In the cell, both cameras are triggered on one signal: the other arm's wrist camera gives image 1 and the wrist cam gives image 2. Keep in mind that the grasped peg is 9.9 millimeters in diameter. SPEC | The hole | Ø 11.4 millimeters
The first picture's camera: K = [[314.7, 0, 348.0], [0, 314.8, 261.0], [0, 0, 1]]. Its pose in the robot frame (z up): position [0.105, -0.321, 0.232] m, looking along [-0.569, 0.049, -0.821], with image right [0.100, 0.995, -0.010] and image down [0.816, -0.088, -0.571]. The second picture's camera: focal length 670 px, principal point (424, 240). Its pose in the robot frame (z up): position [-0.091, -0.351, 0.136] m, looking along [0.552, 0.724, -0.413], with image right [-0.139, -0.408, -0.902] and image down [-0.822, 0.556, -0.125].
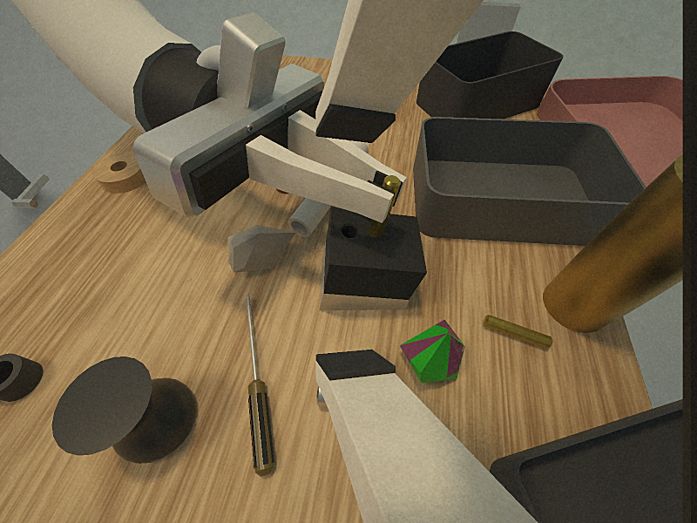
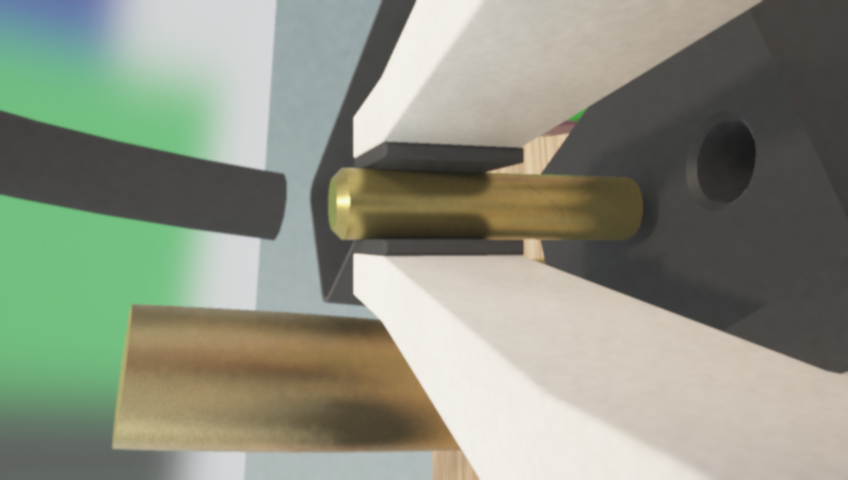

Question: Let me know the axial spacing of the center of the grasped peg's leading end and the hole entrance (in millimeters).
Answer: 2 mm

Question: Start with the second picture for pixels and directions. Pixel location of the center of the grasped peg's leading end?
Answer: (631, 208)

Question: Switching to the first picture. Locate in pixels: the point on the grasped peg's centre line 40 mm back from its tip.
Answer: (390, 189)

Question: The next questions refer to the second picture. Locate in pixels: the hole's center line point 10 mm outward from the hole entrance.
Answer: (654, 155)

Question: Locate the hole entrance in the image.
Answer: (718, 161)

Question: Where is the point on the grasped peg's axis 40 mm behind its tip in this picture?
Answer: (385, 204)

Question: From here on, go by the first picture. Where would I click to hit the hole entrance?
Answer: (349, 230)

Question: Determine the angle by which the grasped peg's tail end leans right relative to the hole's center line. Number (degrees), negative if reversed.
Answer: -1

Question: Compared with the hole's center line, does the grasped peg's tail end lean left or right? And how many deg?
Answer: left, 1 degree

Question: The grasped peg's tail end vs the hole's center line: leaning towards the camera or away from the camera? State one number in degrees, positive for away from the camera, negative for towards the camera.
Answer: +3

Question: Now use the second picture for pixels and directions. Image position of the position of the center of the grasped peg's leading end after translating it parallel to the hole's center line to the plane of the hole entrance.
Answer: (644, 209)

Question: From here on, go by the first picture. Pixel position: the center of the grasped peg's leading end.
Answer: (374, 234)

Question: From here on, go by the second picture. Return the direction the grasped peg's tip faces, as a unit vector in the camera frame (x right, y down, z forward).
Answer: [0.95, 0.00, 0.30]

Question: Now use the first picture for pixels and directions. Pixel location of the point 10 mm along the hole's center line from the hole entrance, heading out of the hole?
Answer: (352, 221)

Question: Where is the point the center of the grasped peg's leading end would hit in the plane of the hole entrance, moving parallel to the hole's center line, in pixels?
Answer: (374, 236)
